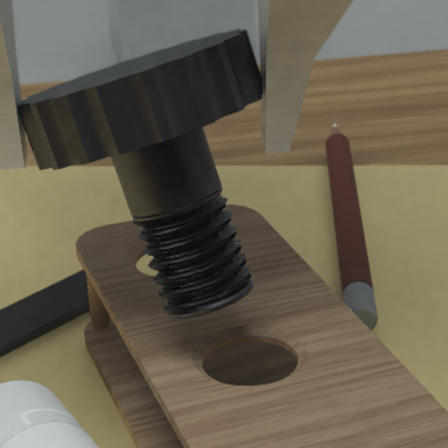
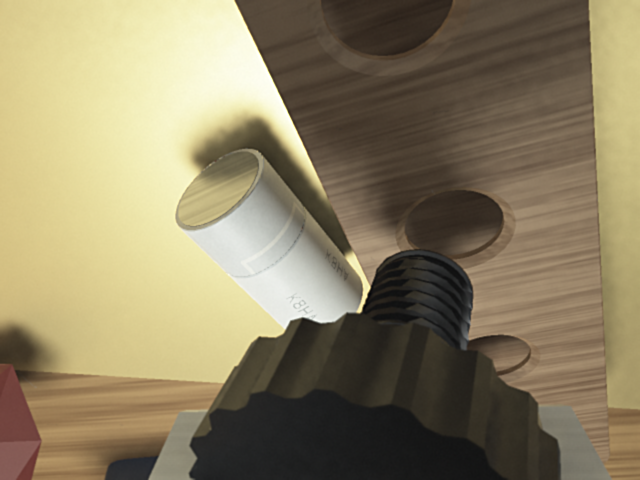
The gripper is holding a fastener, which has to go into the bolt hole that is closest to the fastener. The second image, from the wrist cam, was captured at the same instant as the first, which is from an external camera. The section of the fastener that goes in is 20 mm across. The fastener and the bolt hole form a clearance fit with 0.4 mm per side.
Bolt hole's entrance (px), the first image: [249, 354]
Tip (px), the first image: [210, 300]
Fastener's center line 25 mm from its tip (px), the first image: [172, 187]
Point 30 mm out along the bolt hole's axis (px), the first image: [245, 227]
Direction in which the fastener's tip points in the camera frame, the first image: [0.30, 0.93, 0.21]
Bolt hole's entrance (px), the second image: [454, 231]
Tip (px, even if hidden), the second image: [423, 288]
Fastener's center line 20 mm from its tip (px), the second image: [404, 359]
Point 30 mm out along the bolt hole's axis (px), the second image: [477, 353]
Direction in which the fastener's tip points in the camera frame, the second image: [0.31, -0.52, 0.80]
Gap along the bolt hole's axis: 14 mm
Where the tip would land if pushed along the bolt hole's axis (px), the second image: [416, 236]
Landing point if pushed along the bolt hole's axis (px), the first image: [213, 359]
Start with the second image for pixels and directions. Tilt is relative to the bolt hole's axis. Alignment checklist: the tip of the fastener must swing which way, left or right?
left
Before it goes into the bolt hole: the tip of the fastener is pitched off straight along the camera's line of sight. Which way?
Away from the lens
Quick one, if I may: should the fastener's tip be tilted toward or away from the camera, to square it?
Toward
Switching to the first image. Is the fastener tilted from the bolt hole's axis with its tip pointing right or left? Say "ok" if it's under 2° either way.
Right
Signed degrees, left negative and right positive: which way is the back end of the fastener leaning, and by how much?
-16°
